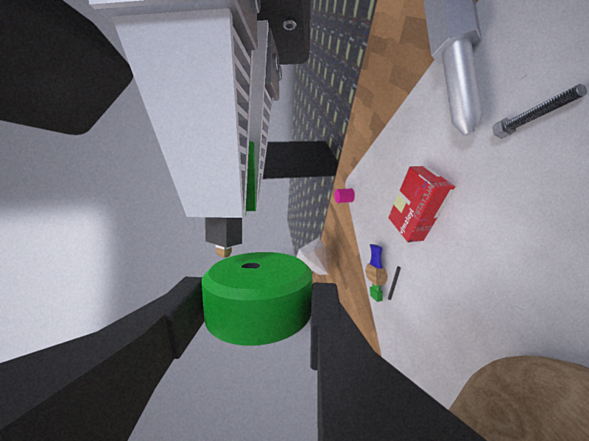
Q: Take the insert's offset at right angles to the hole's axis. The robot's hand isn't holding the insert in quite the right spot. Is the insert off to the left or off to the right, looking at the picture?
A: It's off to the left.
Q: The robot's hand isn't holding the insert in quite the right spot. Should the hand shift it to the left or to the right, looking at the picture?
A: It should shift it to the right.
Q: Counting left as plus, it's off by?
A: 9.0 mm
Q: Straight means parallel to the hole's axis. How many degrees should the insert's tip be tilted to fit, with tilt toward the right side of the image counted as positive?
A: 2°
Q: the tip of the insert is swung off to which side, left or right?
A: left
